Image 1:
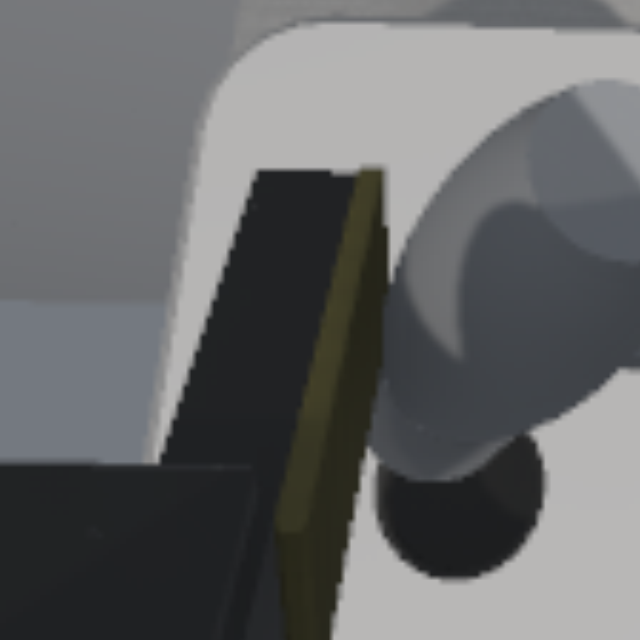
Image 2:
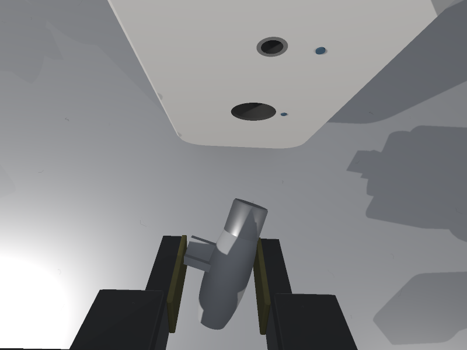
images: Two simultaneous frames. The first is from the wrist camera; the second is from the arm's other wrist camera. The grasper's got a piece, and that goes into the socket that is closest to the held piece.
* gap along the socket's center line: 0.0310 m
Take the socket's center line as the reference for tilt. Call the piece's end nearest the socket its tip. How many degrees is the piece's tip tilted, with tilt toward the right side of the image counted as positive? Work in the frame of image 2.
18°
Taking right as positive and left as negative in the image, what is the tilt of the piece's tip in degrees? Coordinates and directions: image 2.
18°
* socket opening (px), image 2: (253, 112)
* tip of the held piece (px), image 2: (251, 204)
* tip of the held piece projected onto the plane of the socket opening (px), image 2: (253, 117)
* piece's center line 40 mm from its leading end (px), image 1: (609, 181)
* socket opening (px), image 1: (459, 485)
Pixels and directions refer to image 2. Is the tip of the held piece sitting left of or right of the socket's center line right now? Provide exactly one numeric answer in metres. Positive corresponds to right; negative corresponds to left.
-0.0001
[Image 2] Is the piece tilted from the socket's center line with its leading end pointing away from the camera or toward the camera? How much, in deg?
toward, 9°
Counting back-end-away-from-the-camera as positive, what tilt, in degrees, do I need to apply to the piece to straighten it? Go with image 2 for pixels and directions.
-9 degrees
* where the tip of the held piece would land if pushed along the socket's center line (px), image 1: (458, 429)
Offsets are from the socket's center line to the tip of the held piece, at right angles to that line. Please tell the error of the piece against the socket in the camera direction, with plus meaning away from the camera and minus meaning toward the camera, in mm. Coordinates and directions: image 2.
+4.7 mm
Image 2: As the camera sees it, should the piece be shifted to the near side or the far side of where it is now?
the near side
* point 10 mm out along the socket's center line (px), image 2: (252, 140)
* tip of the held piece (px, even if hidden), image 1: (432, 395)
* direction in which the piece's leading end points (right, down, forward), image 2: [0.32, -0.95, -0.01]
